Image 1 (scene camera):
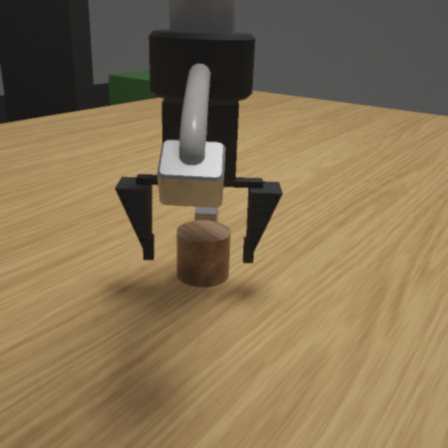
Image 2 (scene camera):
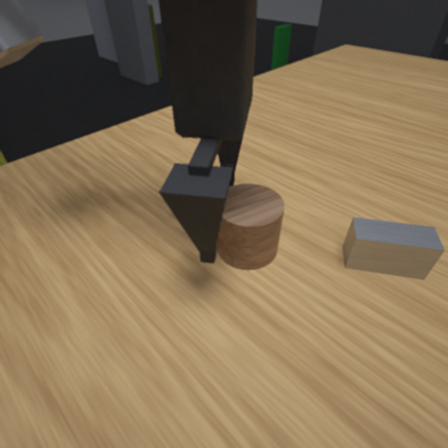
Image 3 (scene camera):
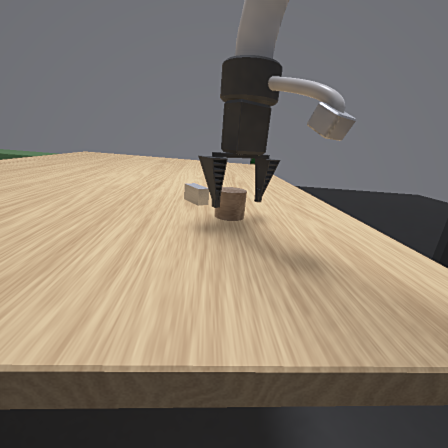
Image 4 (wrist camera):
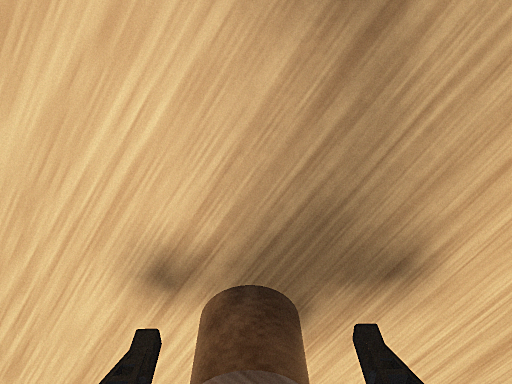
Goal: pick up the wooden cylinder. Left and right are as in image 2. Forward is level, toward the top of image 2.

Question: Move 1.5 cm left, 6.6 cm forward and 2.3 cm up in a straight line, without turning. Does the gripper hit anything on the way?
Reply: No.
